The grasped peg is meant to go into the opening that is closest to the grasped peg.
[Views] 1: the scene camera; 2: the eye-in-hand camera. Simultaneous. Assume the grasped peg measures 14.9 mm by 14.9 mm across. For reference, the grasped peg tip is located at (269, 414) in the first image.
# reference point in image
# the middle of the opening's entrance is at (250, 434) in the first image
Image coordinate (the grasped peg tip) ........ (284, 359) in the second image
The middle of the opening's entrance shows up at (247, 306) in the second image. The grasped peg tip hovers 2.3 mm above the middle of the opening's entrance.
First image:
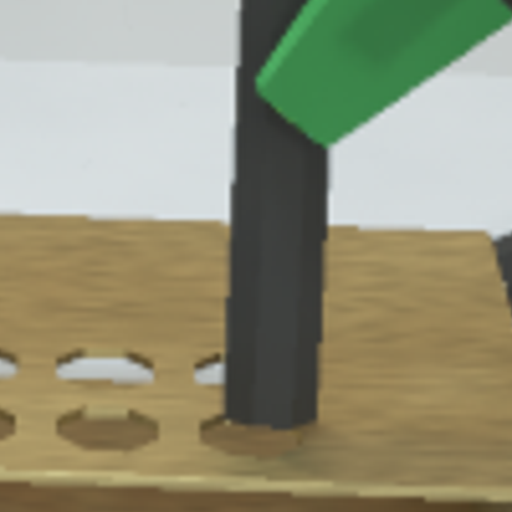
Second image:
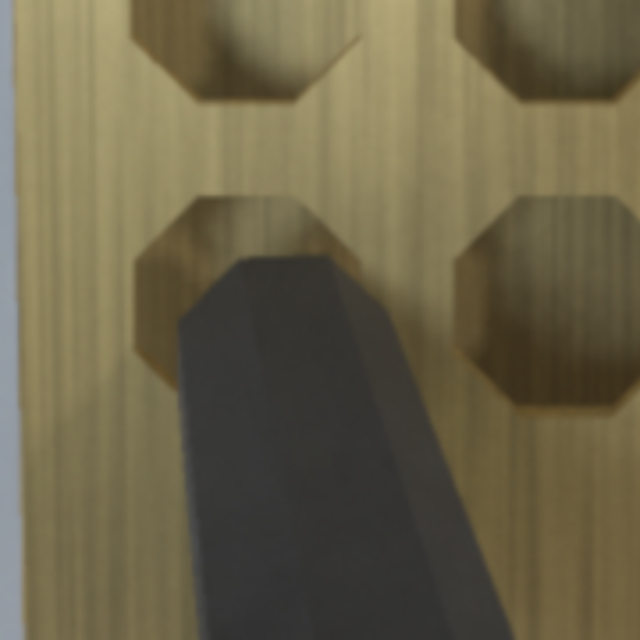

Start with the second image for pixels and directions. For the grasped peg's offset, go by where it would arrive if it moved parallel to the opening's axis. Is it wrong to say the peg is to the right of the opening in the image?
No

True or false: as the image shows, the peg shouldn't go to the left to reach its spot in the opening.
False

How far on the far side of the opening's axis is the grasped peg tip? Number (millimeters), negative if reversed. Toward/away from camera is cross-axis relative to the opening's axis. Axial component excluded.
+2.4

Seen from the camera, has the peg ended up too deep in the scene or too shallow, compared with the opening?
Too deep

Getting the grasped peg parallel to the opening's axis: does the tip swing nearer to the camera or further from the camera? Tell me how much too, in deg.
2° nearer

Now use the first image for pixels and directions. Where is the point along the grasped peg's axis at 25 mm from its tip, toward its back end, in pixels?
(276, 263)

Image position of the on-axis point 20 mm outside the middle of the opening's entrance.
(257, 320)

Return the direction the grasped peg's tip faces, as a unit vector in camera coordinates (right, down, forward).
[-0.02, 0.97, 0.25]

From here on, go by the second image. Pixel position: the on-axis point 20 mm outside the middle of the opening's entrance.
(222, 408)

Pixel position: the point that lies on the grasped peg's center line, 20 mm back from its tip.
(308, 465)

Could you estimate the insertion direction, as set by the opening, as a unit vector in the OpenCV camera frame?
[0.00, -0.09, 1.00]

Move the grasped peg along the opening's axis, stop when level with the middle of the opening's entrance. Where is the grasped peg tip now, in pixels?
(286, 347)

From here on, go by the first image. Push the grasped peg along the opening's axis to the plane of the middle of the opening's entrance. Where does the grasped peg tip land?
(268, 427)

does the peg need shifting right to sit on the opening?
no

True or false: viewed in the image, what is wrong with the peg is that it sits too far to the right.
True
